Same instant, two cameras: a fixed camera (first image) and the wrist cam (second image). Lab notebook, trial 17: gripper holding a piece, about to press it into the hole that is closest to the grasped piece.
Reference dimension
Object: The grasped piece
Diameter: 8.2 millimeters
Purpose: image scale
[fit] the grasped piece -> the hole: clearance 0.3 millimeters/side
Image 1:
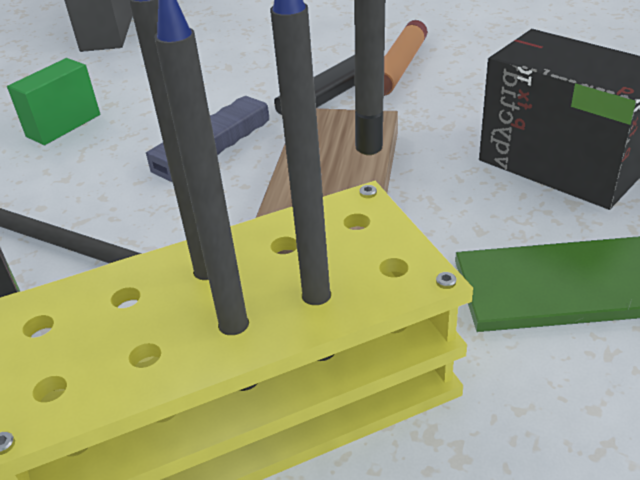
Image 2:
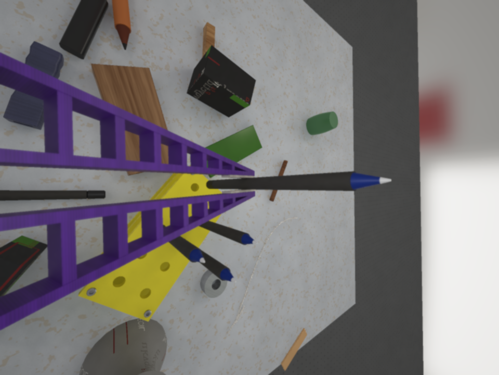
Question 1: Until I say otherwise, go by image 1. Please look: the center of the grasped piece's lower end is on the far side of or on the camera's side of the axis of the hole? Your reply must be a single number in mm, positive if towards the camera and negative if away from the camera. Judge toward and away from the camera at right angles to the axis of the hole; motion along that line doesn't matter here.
-0.7
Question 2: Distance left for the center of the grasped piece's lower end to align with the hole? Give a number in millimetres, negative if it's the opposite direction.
4.5
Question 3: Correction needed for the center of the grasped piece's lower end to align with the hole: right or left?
Left
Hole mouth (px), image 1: (356, 221)
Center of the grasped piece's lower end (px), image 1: (368, 149)
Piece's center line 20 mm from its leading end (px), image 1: (369, 89)
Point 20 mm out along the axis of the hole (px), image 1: (354, 170)
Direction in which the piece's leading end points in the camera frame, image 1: [0.04, 0.76, 0.65]
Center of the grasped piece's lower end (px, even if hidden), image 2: (209, 184)
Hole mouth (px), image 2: (194, 187)
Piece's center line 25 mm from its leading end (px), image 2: (223, 184)
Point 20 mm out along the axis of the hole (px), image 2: (202, 187)
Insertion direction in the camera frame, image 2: [-0.60, 0.01, 0.80]
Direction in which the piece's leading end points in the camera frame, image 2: [-0.63, 0.01, 0.78]
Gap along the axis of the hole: 26.6 mm
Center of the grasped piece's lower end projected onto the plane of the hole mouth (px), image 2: (198, 184)
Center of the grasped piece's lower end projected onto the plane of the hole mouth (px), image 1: (370, 219)
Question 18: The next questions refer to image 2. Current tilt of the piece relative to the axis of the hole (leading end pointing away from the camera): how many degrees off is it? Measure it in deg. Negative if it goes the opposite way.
-2
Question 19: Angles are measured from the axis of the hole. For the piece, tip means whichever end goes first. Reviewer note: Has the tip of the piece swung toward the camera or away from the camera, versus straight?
The tip has swung 2° toward the camera.
